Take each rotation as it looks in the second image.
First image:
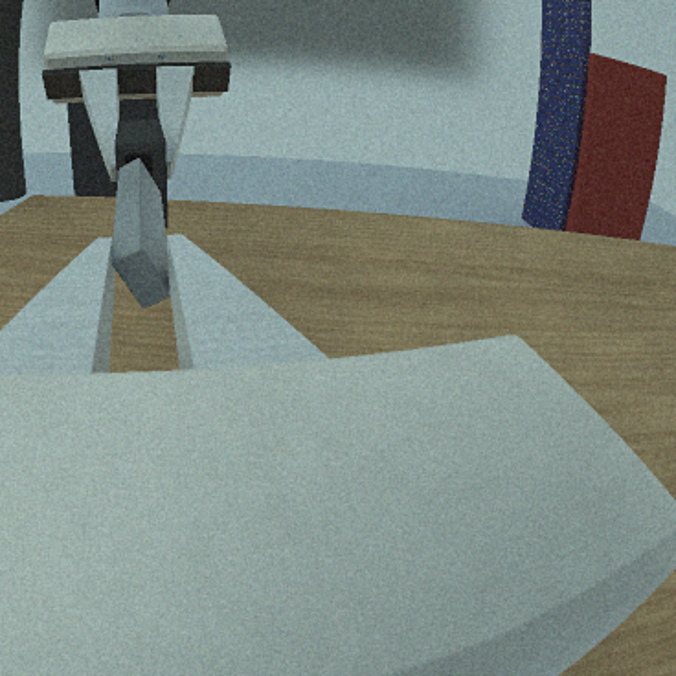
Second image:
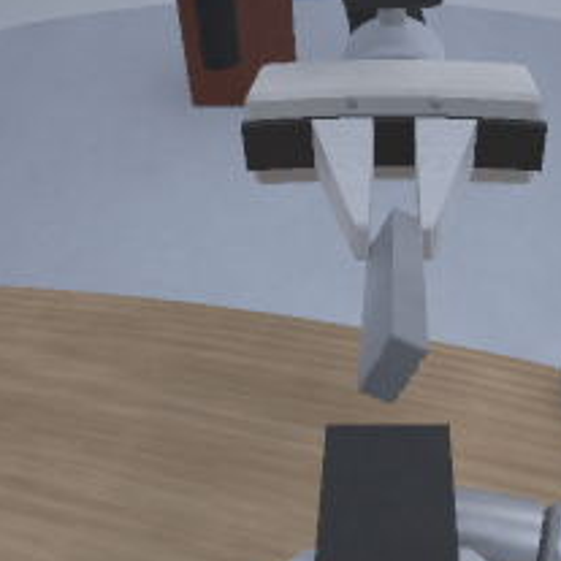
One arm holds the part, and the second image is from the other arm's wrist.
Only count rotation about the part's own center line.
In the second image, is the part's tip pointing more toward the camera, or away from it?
toward

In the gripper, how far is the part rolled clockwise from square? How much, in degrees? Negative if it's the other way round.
28

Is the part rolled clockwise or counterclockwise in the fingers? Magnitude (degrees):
clockwise, 28°

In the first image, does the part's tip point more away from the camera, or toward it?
away
